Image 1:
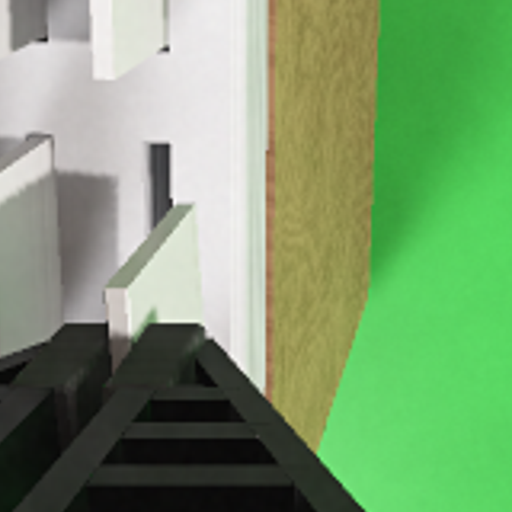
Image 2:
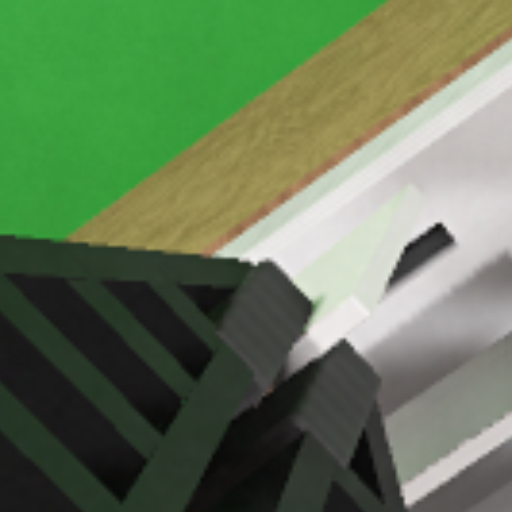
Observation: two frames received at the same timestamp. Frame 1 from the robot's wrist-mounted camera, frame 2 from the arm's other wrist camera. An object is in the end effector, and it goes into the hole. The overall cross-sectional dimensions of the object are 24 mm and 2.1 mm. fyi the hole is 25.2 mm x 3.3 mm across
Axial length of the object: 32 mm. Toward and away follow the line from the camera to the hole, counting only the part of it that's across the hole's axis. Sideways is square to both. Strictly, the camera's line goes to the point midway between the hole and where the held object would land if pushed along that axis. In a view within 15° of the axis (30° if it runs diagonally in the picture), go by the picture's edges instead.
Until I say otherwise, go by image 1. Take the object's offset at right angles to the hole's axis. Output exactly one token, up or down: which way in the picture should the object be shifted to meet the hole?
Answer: up
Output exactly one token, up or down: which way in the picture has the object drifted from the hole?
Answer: down
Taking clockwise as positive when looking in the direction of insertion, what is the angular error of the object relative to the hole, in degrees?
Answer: -3°
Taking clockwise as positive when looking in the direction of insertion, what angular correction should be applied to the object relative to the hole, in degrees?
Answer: 3°
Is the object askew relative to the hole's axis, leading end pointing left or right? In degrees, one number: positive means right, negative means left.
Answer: -3
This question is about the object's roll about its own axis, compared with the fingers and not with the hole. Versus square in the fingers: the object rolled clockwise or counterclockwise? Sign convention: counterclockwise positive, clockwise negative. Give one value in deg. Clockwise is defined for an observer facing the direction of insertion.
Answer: 0
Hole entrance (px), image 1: (159, 248)
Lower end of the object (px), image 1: (194, 308)
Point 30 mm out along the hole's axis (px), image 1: (80, 342)
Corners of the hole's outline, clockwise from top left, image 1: (141, 141), (170, 143), (175, 350), (148, 348)
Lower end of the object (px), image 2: (321, 269)
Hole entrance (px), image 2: (349, 305)
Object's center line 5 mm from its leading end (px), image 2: (310, 286)
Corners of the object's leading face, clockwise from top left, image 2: (218, 337), (411, 181), (427, 199), (233, 353)
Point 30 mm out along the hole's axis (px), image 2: (308, 426)
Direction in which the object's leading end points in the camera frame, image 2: [-0.01, -0.36, 0.93]
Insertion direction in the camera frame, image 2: [-0.07, -0.36, 0.93]
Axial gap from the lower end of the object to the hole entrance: 1.01 cm
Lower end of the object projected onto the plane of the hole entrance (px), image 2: (334, 237)
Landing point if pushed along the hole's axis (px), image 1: (213, 279)
